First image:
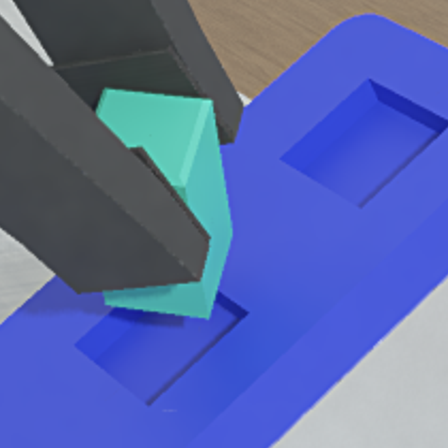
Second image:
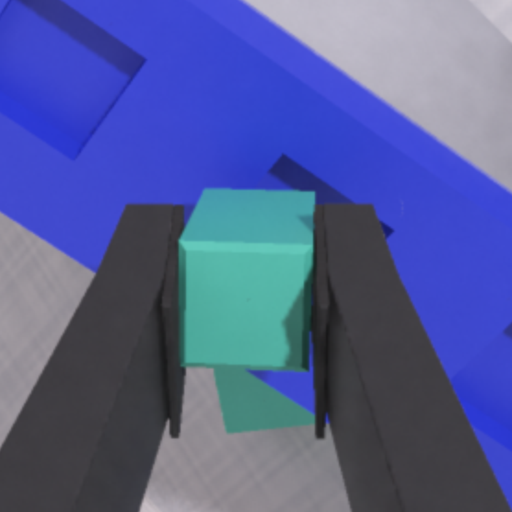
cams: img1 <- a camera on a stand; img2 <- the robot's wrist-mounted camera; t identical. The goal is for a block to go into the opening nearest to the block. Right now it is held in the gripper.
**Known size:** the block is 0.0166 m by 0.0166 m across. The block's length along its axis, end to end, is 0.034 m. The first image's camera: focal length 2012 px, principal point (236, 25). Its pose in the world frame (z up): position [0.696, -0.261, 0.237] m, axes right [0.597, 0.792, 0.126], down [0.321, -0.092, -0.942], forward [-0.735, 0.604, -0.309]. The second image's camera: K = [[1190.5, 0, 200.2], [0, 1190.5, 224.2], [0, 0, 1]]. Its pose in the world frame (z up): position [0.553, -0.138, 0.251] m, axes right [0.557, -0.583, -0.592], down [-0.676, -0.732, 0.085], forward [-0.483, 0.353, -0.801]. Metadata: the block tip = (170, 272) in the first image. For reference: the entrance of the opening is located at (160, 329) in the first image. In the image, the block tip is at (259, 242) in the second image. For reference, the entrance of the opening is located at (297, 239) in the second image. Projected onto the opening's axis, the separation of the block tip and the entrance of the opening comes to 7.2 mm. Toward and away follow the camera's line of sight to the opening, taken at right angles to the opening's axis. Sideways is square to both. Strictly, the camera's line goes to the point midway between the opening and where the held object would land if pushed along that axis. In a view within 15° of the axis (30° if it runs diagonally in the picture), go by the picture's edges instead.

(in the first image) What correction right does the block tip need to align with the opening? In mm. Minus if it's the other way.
-6.1
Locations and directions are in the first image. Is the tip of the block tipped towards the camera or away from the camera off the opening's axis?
away
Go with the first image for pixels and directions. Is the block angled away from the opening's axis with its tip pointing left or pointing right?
left
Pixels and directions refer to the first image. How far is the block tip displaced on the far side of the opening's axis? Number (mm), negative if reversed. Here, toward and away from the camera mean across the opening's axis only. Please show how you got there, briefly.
The first image: tip at (170, 272), opening at (160, 329)
The second image: tip at (259, 242), opening at (297, 239)
Let g be the gap along the axis, d the offset away from the first image's camera, and s the offset to the right in the first image
s ≈ 6.1 mm
In the first image it looks 6.6 mm out along the axis: 0.73 g + 0.69 d - 0.01 s = 6.6
In the second image it looks -5.7 mm across the axis (right is positive): -0.71 d - 0.7 s = -5.7
Solving: g = 7.2 mm, d = 2.0 mm
Answer: 2.0
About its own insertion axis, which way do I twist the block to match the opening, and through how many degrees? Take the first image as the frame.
Clockwise, through 36 degrees.
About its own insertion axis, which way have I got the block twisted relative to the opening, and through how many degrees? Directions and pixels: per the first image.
Counterclockwise, through 36 degrees.
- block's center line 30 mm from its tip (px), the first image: (146, 151)
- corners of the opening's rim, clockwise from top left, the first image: (73, 345), (170, 256), (249, 312), (148, 406)
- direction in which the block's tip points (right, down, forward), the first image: [0.09, 0.68, 0.72]
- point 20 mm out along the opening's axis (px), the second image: (287, 309)
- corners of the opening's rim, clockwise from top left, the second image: (283, 153), (395, 230), (311, 318), (203, 247)
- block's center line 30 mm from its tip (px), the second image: (246, 299)
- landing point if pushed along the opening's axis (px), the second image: (263, 218)
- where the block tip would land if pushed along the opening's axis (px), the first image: (187, 301)
